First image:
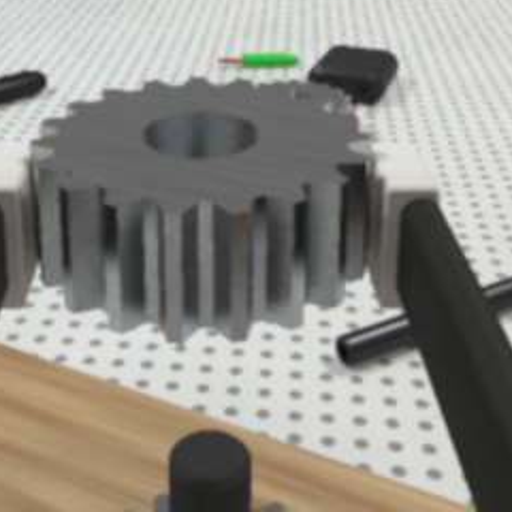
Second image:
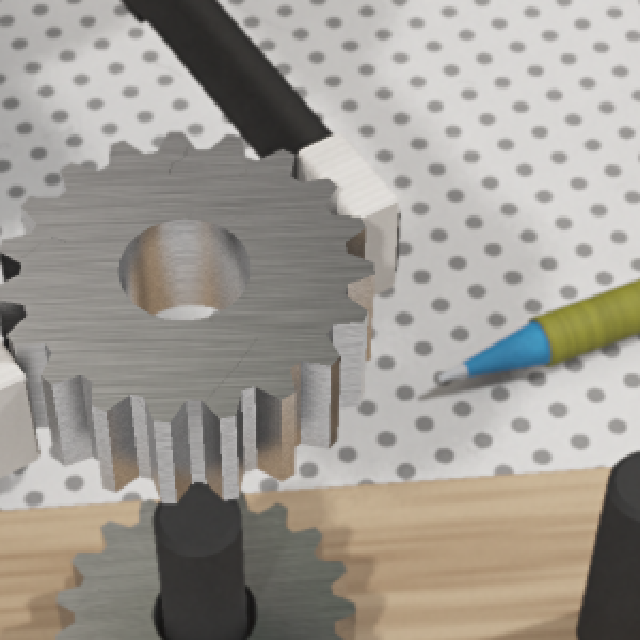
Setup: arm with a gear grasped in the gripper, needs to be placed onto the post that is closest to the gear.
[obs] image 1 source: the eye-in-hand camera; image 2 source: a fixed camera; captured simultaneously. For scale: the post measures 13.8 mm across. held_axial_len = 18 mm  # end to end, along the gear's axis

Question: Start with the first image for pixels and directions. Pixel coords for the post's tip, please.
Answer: (210, 453)

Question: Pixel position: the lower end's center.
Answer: (201, 244)

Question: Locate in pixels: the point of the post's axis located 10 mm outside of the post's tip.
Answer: (210, 401)

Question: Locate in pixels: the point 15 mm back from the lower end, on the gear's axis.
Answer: (201, 153)

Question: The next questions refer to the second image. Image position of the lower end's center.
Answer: (190, 354)

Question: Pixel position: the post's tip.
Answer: (196, 515)

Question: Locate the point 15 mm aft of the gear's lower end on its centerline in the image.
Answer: (185, 284)

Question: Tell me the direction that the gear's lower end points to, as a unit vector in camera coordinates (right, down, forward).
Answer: [0.01, 0.58, 0.82]

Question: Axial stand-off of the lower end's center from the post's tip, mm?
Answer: 38.7 mm

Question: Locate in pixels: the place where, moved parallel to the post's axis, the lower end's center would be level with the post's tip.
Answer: (202, 508)

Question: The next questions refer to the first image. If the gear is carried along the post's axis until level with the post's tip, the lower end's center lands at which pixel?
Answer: (201, 456)

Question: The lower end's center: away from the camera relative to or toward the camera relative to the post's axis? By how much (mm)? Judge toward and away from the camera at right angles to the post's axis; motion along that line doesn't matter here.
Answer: Toward, 0.7 mm

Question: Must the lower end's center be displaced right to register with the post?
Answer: Yes

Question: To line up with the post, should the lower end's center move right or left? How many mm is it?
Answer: Right, 1.3 mm
